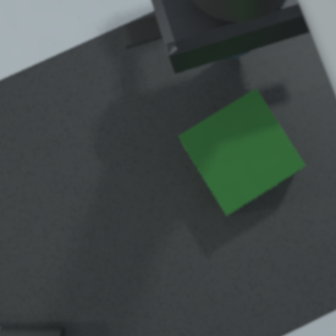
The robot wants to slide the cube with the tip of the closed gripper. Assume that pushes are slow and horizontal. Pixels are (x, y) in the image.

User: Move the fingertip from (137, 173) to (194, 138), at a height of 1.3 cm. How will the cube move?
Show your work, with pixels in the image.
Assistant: In the image, it goes mostly right.
The center of mass is at (240, 155).
The push's line passes above the center of mass.
Pushing right, above the center of mass, turns it clockwise.
Answer: It slides, and turns clockwise by about 25° (seen from above).
